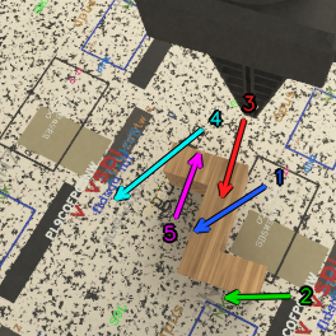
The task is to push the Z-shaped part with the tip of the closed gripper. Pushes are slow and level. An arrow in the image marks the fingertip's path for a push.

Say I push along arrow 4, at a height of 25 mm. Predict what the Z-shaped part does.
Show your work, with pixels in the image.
The push goes from [201, 130] to [116, 198].
In the image, it goes mostly left.
The center of mass is at [215, 222].
The push's line passes above the center of mass.
Pushing left, above the center of mass, turns it counterclockwise.
Answer: It slides, and turns counterclockwise by about 35° (seen from above).
